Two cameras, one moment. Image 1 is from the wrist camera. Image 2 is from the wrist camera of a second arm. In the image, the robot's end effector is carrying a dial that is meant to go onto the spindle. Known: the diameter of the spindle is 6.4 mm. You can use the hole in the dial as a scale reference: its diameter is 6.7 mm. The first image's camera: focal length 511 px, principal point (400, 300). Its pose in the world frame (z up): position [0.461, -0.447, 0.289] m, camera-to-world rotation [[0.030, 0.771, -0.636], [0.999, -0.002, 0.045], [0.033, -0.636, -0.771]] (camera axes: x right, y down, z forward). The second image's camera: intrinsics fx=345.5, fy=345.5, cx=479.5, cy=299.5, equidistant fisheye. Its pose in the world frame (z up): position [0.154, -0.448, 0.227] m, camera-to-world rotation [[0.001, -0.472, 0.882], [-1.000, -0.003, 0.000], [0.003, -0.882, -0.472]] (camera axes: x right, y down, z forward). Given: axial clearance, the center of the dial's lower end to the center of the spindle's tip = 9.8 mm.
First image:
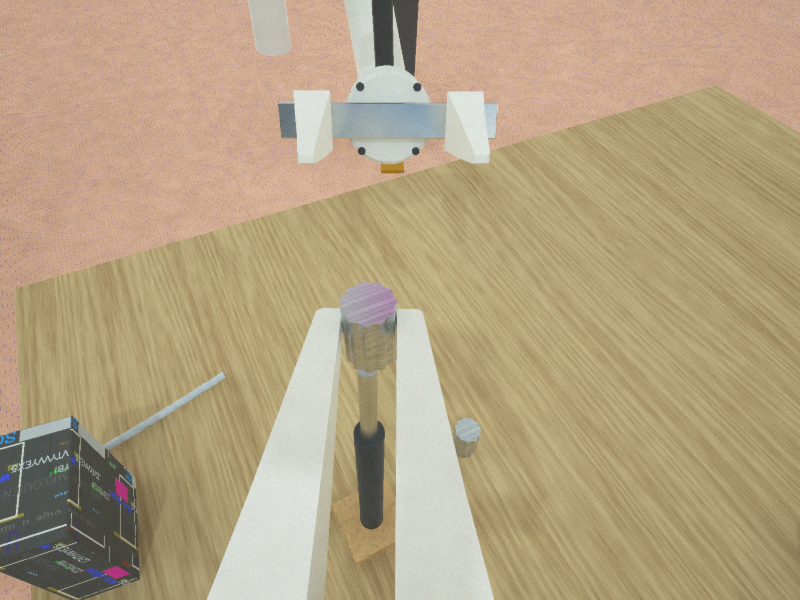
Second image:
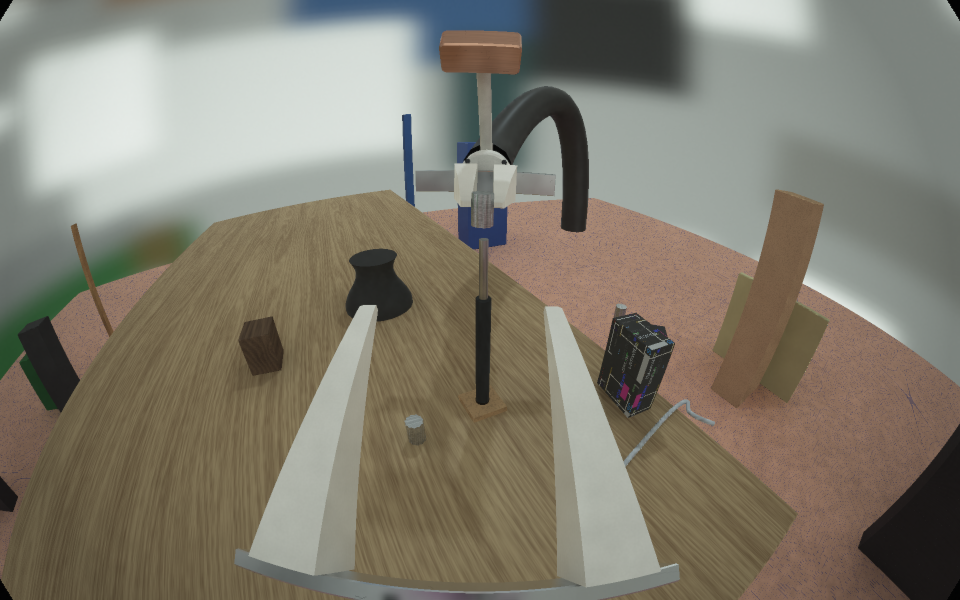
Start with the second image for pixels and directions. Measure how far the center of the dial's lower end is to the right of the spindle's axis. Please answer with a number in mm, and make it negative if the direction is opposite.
-1
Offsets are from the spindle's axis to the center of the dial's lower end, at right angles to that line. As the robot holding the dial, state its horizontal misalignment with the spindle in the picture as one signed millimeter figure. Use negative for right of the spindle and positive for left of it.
+1 mm
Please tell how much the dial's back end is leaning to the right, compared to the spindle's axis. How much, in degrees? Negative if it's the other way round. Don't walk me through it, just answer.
1
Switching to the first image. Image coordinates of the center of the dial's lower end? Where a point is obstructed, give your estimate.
(371, 350)
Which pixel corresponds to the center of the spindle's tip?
(367, 368)
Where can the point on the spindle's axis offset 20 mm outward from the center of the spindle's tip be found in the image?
(366, 329)
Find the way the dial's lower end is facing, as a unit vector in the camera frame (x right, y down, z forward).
[-0.01, 0.63, 0.77]
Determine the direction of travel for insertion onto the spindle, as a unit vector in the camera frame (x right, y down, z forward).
[-0.03, 0.64, 0.77]
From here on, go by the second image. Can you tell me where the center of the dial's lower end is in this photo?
(482, 225)
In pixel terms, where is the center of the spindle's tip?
(483, 239)
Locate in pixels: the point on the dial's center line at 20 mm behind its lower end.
(482, 195)
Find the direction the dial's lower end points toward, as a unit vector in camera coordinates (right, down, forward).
[-0.03, 0.88, 0.47]
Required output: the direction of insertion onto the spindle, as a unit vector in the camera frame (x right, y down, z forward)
[0.00, 0.88, 0.47]
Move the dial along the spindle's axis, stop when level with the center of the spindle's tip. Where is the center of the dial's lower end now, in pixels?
(481, 239)
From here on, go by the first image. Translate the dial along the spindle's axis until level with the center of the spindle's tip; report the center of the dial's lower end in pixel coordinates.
(371, 368)
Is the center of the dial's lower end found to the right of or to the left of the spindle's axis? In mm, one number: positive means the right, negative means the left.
1
